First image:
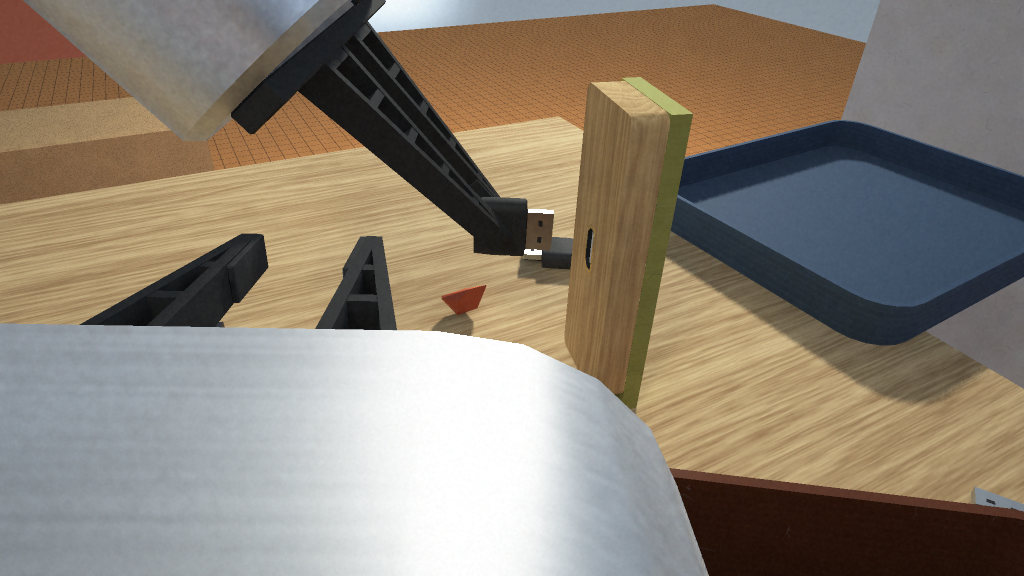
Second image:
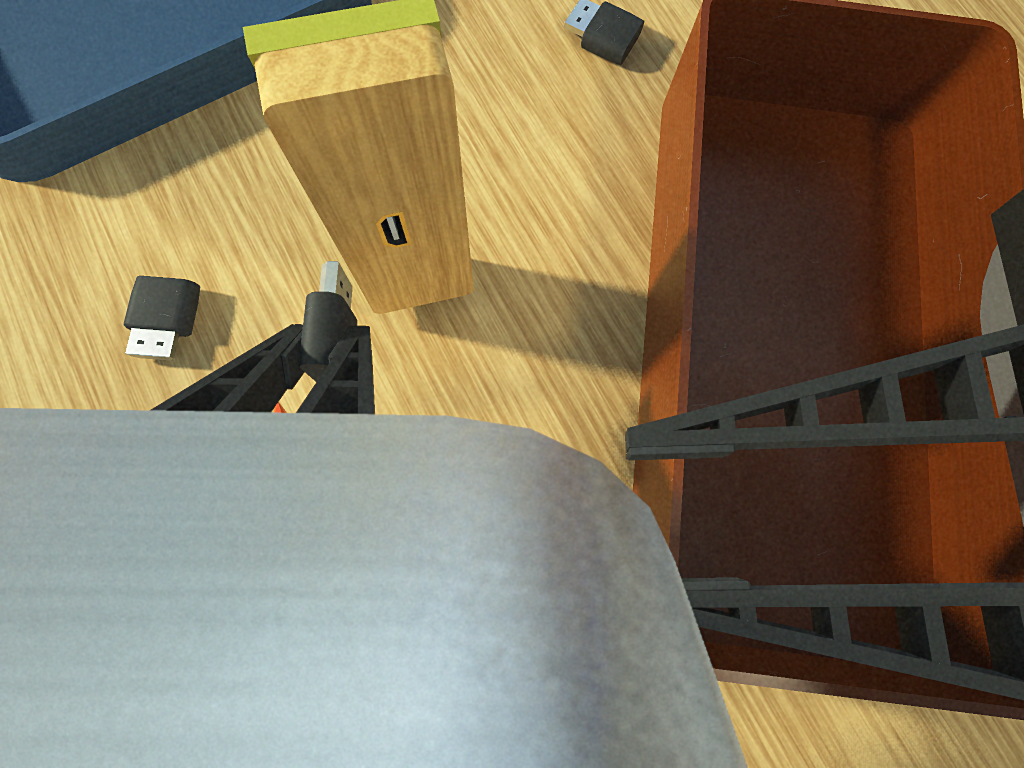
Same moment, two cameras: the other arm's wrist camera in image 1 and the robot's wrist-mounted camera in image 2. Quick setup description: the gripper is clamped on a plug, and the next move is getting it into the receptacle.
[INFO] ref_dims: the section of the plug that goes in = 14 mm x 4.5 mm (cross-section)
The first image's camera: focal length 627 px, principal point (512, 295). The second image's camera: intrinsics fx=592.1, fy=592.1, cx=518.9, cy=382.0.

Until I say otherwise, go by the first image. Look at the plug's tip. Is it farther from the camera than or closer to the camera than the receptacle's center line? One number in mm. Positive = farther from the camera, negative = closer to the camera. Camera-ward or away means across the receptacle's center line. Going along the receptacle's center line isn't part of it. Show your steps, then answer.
The first image: tip at (552, 229), receptacle at (589, 248)
The second image: tip at (336, 273), receptacle at (393, 231)
Let g be the gap along the axis, d the offset away from the first image's camera, and s the offset downward in the first image
s ≈ -7.4 mm
In the first image it looks 11.8 mm out along the axis: 0.94 g + 0.34 d + 0.01 s = 11.8
In the second image it looks -15.8 mm across the axis (right is positive): -0.83 d + 0.56 s = -15.8
Solving: g = 7.6 mm, d = 14.0 mm
=> +14.0
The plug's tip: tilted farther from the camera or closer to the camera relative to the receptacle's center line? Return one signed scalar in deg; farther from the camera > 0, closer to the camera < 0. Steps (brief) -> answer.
If it were straight, the plug would be seen about 73° from end-on
It's seen about 86° from end-on
Its tail end leans 86 - 73 = 13° farther from the camera, so its tip points closer to the camera
=> -13
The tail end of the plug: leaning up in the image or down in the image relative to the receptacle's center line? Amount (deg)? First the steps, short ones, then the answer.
Tip at (552, 229)
10 mm back along its center line: (522, 227)
If it were straight, that would be at (523, 232)
The difference has a component of 4.4 px up in the image
At about 2.98 px/mm, that's 4.4 / 2.98 = 1.5 mm
Its tail end leans asin(1.5 / 10) = 9° that way, so its tip points down in the image
=> Up, 9°
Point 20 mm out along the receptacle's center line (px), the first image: (529, 254)
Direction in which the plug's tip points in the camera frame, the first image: [1.00, 0.05, 0.01]
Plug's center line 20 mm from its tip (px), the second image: (329, 350)
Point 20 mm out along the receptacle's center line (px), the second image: (410, 304)
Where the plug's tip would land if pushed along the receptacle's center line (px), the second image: (331, 246)
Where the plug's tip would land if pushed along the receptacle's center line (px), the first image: (573, 227)
